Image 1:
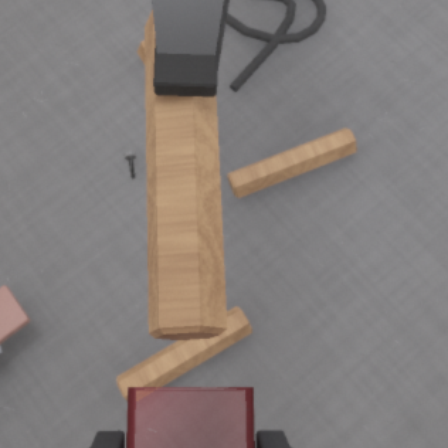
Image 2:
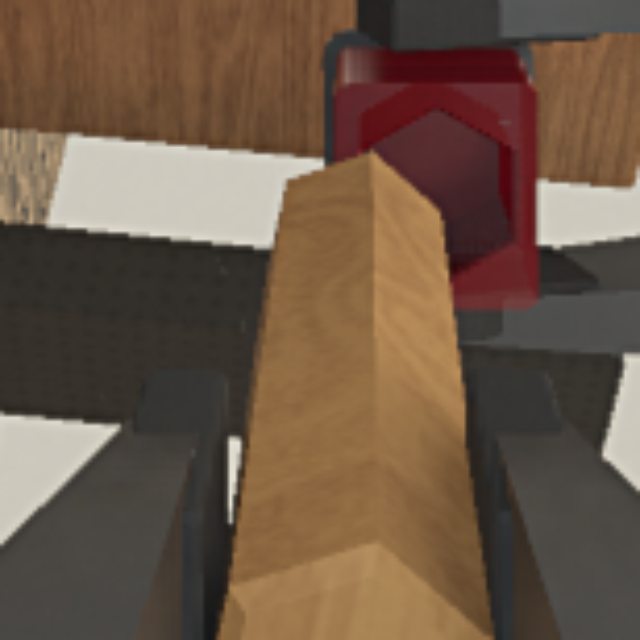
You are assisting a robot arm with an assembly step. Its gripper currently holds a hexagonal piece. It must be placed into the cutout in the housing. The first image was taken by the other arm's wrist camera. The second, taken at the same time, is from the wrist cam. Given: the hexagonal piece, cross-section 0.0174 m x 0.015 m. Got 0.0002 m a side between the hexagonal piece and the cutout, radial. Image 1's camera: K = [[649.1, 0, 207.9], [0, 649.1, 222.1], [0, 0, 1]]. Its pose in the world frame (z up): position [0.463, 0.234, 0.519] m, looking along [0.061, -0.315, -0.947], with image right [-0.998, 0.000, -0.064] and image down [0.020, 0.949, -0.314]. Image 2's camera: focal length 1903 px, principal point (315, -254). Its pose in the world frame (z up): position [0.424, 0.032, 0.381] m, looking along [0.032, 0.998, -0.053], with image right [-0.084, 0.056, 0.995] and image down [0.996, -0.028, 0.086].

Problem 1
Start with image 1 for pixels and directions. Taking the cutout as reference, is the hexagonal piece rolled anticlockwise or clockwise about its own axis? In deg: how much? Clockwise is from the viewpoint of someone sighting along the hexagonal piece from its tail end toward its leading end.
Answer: 12 degrees clockwise
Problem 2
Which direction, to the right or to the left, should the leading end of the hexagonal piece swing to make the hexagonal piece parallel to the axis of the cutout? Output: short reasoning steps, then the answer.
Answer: Leading end at (187, 336)
50 mm back along its center line: (181, 123)
If it were straight, that would be at (189, 123)
The difference has a component of 7.8 px to the left
At about 4.23 px/mm, that's 7.8 / 4.23 = 1.8 mm
Its tail end leans asin(1.8 / 50) = 2° that way, so its leading end points to the right
=> left
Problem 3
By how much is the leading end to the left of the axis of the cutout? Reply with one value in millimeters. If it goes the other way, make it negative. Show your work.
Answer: Leading end at (187, 336), cutout at (190, 388)
Gap along the axis ≈ 11.2 mm
Pushed straight in, it lands at (187, 390)
Its miss has a component of 3.5 px to the left
Scale that way ≈ 4.91 px/mm
Offset = 3.5 / 4.91 = 0.7 mm
=> +0.7
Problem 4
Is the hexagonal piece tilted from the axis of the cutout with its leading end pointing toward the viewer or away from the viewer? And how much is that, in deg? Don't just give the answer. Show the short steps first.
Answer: Leading end at (187, 336)
50 mm back along its center line: (181, 123)
If it were straight, that would be at (189, 123)
The difference has a component of 0.7 px away from the viewer
At about 1.8 px/mm, that's 0.7 / 1.8 = 0.4 mm
Its tail end leans asin(0.4 / 50) = 0° that way
=> 0 degrees
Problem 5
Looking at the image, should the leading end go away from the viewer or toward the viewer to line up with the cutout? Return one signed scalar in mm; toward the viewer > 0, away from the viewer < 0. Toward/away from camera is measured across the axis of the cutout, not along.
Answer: +8.5
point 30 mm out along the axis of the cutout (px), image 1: (191, 241)
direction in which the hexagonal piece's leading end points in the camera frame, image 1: [0.04, 0.96, -0.28]
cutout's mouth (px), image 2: (436, 196)
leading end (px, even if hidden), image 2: (354, 235)
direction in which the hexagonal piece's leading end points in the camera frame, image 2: [0.03, -0.07, 1.00]
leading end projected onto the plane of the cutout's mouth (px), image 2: (353, 203)
